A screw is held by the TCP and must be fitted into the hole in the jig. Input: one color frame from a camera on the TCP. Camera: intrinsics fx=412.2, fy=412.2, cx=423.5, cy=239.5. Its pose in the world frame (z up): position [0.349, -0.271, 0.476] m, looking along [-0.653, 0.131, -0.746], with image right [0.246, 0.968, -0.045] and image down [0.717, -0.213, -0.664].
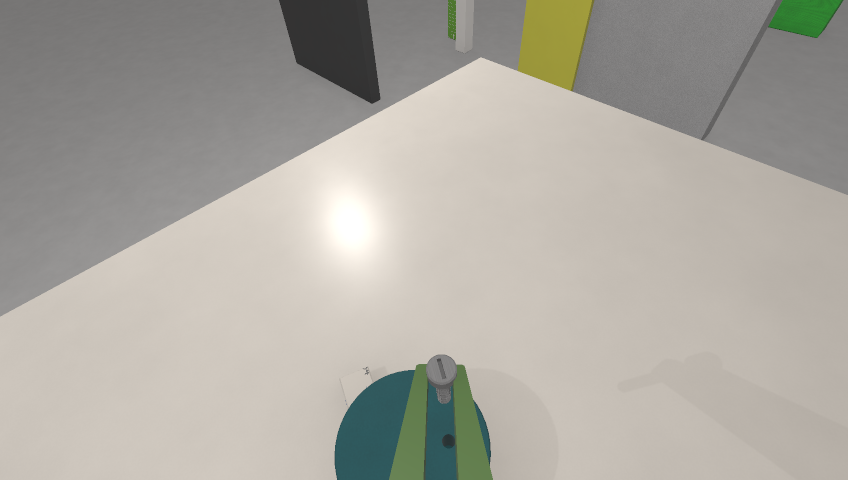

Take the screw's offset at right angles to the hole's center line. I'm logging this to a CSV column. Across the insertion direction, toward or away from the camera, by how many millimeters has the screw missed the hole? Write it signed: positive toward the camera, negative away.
-4.8

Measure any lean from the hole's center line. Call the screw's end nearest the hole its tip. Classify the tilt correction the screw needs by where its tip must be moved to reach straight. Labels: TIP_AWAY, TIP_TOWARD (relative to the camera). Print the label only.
TIP_TOWARD

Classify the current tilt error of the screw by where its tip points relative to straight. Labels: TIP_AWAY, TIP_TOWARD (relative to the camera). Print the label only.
TIP_AWAY

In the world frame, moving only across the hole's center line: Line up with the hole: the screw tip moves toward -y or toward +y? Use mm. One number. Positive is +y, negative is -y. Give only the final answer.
+0.1

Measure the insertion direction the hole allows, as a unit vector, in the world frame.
[0.00, 0.00, -1.00]

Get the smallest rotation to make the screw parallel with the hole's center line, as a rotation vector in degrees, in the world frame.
[-2, -3, 0]

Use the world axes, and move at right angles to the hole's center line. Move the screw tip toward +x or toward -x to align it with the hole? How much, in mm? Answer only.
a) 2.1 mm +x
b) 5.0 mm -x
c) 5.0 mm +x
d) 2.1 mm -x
c

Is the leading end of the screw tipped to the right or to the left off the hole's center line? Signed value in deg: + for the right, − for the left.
+1

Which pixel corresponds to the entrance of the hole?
(448, 441)

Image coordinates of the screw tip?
(444, 396)

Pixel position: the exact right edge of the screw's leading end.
(451, 396)

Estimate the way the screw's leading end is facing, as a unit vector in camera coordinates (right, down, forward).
[0.07, 0.61, 0.79]

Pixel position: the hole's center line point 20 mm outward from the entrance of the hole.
(448, 425)

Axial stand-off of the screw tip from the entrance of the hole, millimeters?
35.5 mm

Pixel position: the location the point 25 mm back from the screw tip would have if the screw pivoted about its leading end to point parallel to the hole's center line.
(443, 366)

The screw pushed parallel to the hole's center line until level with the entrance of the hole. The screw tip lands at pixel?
(444, 428)

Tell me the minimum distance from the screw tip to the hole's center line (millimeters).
5.0 mm
